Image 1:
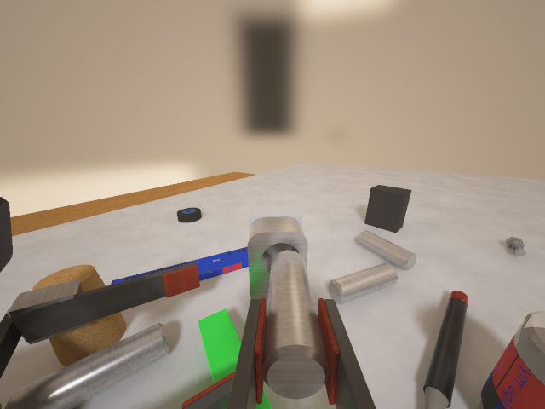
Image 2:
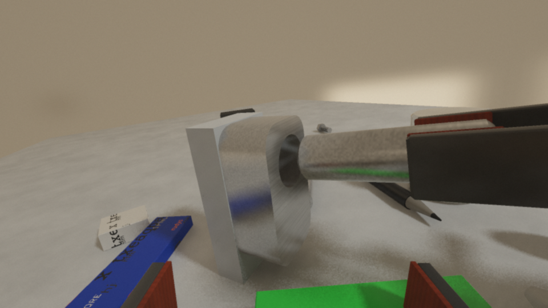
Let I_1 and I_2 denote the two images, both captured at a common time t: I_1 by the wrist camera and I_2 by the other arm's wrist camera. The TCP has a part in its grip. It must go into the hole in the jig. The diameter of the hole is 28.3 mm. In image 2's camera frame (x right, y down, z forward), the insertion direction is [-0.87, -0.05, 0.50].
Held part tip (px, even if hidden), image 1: (287, 264)
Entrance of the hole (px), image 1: (280, 259)
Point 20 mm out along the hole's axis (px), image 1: (283, 278)
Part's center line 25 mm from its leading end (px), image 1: (289, 286)
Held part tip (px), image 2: (306, 157)
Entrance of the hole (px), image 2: (291, 160)
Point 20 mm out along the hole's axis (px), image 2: (328, 163)
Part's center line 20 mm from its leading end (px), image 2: (343, 156)
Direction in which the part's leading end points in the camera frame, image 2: [-0.81, 0.03, 0.59]
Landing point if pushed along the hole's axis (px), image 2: (294, 156)
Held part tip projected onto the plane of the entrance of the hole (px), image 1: (286, 258)
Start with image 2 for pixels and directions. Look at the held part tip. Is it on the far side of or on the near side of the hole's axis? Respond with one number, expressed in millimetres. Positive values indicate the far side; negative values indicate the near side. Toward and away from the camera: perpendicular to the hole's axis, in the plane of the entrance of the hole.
+3.8
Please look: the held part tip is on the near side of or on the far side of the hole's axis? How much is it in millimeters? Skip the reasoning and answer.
3.8 mm to the far side
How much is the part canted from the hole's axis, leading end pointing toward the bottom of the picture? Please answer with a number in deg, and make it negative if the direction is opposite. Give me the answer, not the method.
+4
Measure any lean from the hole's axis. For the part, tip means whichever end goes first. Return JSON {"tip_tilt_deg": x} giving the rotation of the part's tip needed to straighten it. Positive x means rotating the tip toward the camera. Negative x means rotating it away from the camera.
{"tip_tilt_deg": 6}
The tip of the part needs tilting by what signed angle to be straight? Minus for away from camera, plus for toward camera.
+6°
